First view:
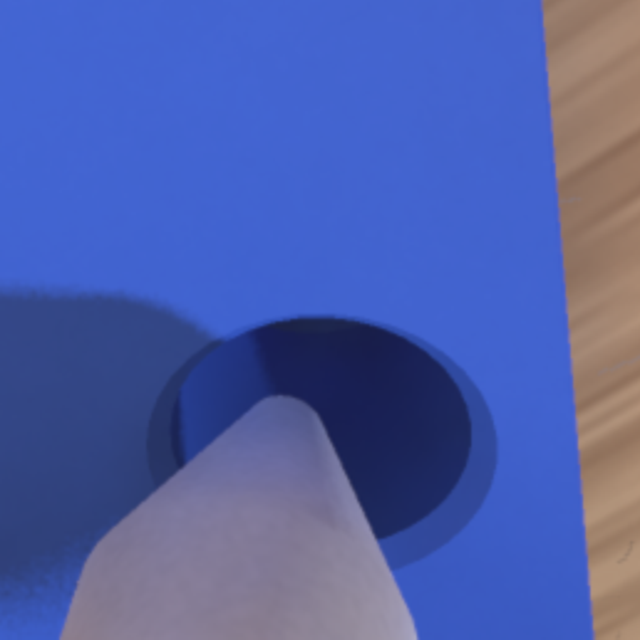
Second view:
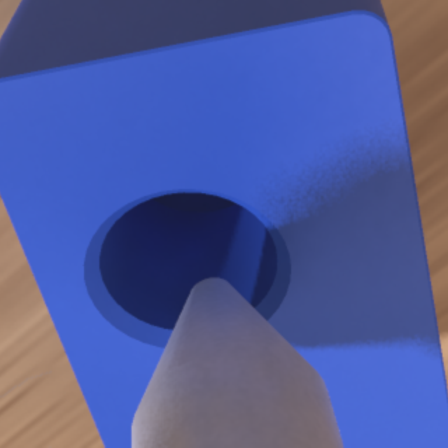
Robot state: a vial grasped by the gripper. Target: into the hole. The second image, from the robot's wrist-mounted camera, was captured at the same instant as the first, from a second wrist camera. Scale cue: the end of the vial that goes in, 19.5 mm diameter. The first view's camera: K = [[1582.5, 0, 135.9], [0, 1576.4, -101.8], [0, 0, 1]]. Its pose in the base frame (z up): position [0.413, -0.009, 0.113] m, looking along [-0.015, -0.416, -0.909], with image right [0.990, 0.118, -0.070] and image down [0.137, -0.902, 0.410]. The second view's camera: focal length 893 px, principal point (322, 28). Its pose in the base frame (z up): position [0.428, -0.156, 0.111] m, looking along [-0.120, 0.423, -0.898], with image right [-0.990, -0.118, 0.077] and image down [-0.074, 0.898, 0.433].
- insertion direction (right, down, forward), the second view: [-0.08, -0.43, 0.90]
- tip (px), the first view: (285, 425)
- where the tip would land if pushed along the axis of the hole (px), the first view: (285, 420)
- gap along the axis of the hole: 0.5 mm
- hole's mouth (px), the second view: (188, 273)
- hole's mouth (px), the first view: (320, 453)
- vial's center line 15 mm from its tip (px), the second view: (229, 399)
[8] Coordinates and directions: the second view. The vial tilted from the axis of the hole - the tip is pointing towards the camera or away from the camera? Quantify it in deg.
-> towards, 1 degree
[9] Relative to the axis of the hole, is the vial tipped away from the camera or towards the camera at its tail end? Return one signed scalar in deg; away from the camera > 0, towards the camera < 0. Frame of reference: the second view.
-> 1
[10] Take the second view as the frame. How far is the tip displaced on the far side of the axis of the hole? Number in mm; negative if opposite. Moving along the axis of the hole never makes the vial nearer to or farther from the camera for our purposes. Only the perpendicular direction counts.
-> 2.4
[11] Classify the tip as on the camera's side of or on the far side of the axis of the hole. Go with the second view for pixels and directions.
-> far side
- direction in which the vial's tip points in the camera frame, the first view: [0.22, -0.37, 0.90]
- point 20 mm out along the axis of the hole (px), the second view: (176, 418)
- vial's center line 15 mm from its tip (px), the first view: (250, 599)
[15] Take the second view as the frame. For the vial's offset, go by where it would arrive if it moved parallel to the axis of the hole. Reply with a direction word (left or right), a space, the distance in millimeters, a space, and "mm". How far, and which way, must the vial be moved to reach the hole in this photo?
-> left 2.7 mm
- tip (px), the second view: (211, 294)
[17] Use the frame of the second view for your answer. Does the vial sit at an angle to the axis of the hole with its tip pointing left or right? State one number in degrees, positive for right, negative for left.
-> -9
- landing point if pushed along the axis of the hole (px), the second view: (211, 290)
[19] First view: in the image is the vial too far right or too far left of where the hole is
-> too far left
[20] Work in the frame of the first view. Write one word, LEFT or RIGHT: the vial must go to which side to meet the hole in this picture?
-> RIGHT
